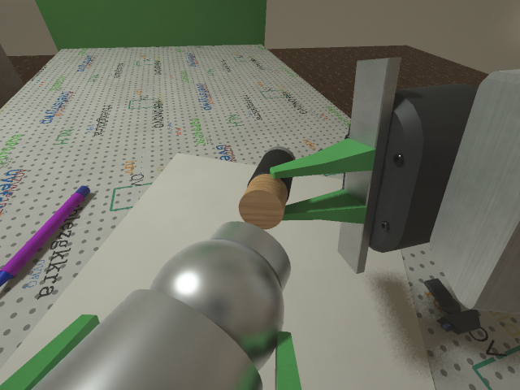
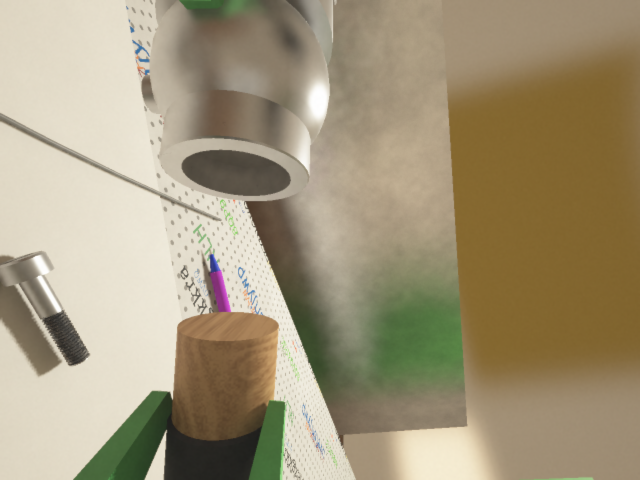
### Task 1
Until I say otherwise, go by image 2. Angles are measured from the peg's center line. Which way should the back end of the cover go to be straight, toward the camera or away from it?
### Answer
Toward the camera, by 14°.
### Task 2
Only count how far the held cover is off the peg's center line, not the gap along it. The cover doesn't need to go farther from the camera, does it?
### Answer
Yes, it does.
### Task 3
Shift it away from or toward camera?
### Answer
Away
